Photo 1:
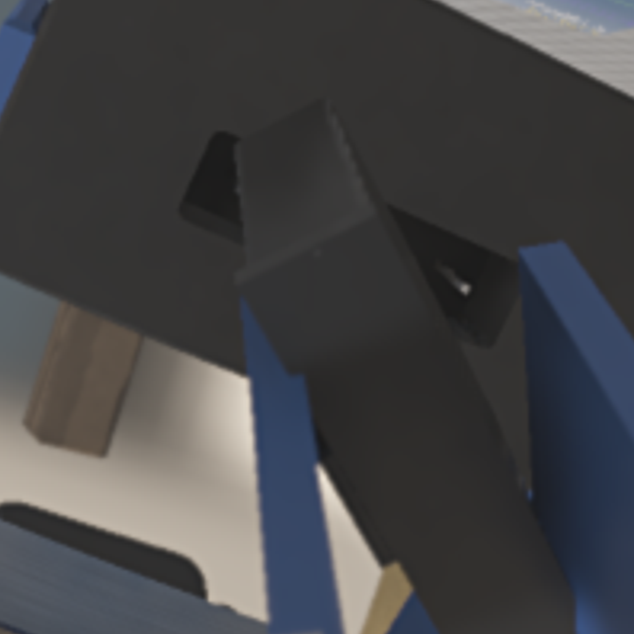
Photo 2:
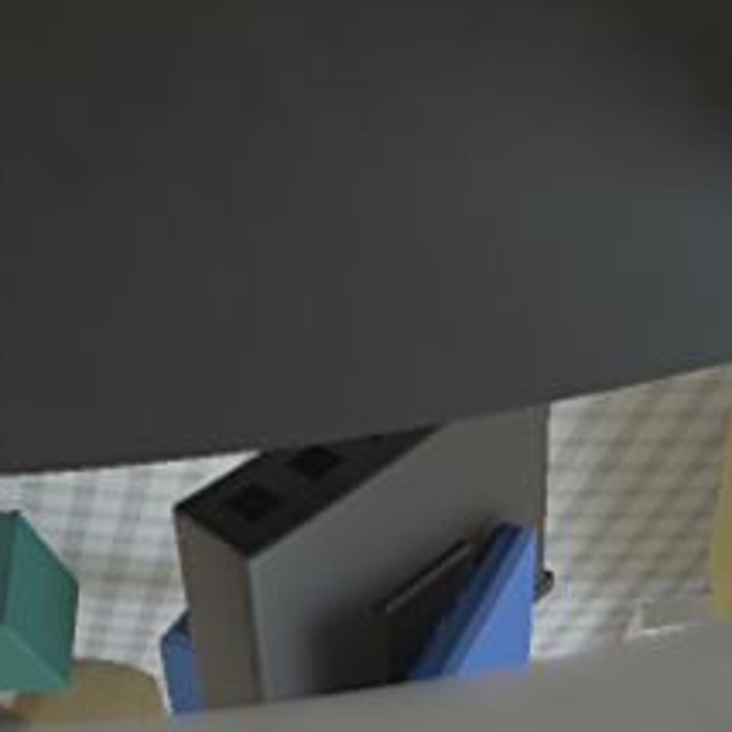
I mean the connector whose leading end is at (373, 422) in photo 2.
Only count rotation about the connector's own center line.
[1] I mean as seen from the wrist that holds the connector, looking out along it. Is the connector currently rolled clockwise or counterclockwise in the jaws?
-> Counterclockwise
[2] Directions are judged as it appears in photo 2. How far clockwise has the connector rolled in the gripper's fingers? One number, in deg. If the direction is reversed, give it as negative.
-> 20
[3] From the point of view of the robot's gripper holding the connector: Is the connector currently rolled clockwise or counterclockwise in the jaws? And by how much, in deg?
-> Counterclockwise, 20 degrees
